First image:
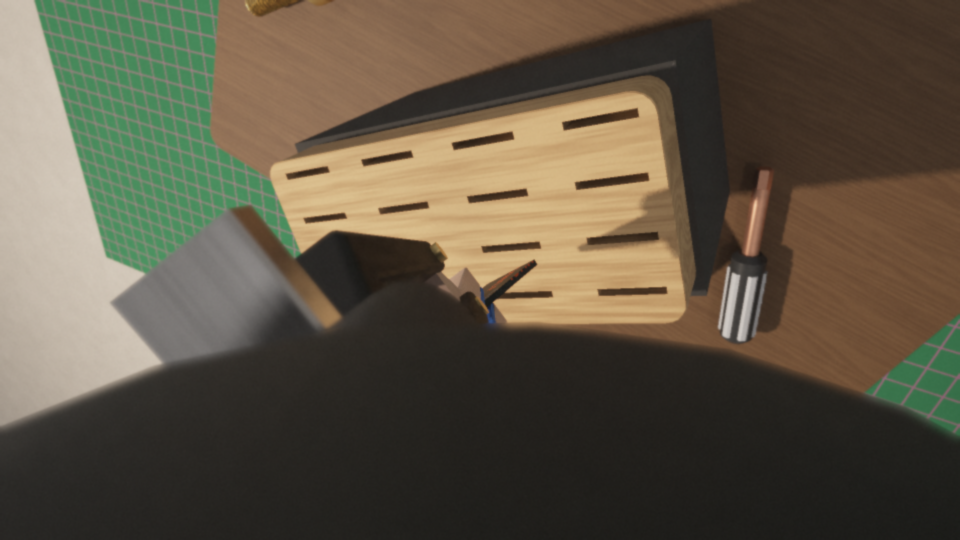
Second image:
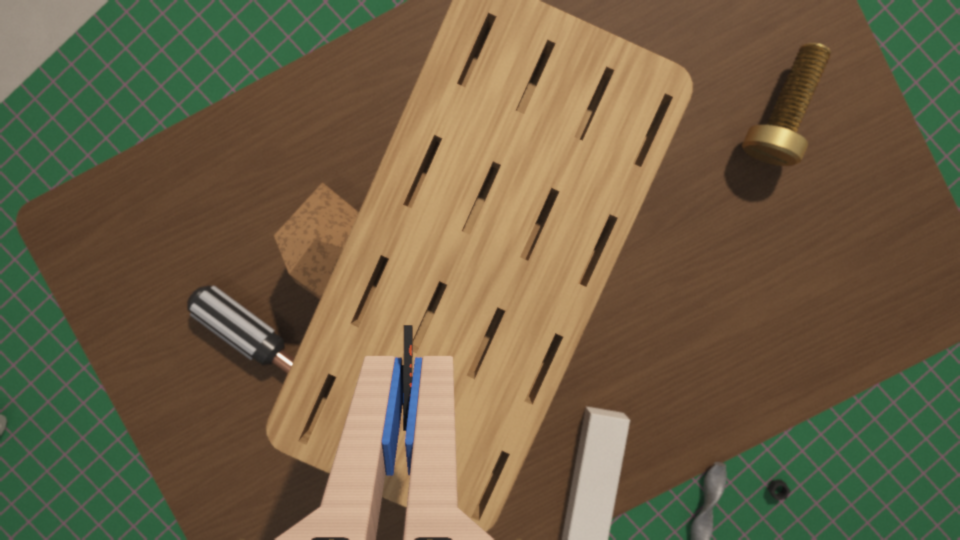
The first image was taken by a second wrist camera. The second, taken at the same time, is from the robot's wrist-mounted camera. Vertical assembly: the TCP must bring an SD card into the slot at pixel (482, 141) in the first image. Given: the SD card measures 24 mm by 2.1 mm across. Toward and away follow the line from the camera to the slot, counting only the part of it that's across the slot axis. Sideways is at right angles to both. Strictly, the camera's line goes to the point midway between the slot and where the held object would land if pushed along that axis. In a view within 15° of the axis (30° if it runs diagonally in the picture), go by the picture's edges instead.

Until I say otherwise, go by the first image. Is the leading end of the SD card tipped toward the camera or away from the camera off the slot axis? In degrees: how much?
toward, 8°
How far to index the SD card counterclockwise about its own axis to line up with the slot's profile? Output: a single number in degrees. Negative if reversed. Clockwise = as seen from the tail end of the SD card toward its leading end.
-24
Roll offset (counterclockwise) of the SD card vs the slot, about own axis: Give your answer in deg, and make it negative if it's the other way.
24
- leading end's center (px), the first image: (511, 274)
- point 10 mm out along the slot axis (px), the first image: (470, 149)
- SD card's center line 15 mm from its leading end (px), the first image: (486, 294)
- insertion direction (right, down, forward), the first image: [0.42, -0.46, 0.78]
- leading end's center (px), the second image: (408, 370)
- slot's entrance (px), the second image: (543, 369)
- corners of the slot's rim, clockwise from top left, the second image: (555, 332), (563, 336), (532, 405), (524, 401)
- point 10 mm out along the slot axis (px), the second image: (547, 375)
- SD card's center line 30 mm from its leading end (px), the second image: (407, 376)
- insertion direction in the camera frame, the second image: [0.00, -0.04, 1.00]
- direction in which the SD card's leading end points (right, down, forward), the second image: [-0.10, 0.11, 0.99]
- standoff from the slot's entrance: 27.1 mm
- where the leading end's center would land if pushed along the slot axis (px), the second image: (417, 353)
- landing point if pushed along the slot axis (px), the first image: (538, 240)
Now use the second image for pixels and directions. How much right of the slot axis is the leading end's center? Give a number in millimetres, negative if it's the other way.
-41.5
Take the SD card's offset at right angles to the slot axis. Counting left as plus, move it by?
-41.5 mm
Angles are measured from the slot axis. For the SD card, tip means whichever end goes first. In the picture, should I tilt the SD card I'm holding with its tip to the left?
No
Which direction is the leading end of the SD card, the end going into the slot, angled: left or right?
left
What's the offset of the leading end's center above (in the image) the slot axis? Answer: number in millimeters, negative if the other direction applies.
5.3
